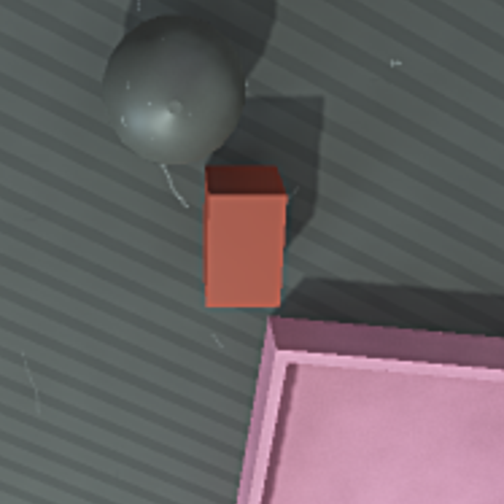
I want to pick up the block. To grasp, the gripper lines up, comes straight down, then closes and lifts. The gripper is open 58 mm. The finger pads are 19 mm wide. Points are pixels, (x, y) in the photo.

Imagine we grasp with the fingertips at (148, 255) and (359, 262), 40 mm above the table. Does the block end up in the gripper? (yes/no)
no
